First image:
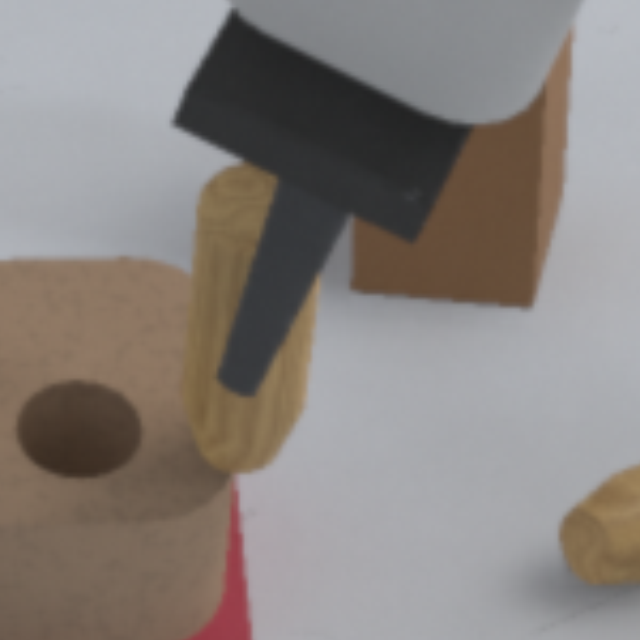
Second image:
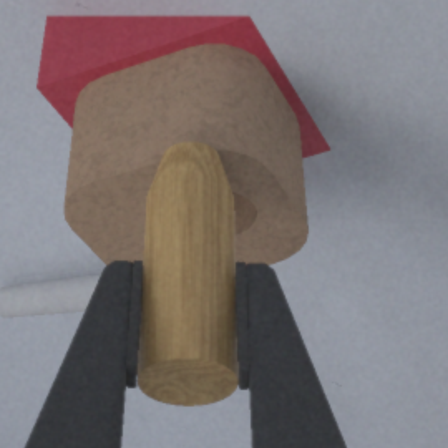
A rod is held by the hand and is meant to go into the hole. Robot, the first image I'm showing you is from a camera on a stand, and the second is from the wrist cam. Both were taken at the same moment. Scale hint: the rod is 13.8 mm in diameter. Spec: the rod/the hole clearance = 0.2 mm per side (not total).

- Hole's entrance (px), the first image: (79, 429)
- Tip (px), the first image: (238, 441)
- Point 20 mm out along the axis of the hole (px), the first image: (84, 314)
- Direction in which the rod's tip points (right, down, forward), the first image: [-0.06, 0.63, 0.77]
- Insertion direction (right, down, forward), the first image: [-0.05, 0.63, 0.78]
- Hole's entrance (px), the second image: (216, 214)
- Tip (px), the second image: (191, 159)
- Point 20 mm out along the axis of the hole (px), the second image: (218, 316)
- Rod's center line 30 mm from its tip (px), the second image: (188, 324)
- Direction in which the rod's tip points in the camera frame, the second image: [0.01, -0.70, 0.71]
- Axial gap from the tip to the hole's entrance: 0.16 cm
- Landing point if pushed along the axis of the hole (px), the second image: (191, 152)
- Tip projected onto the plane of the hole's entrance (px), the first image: (238, 449)
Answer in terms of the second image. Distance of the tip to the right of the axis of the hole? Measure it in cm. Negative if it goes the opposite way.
-0.44
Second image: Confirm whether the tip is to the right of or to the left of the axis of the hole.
Left
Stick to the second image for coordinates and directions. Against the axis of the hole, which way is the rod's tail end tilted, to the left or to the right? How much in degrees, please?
0 degrees
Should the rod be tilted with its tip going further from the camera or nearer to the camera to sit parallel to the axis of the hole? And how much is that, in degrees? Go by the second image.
0 degrees
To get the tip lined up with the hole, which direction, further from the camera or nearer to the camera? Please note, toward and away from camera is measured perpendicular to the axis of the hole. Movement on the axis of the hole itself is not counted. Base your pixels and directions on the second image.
Further
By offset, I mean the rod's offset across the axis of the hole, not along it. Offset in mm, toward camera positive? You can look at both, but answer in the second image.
17.5 mm
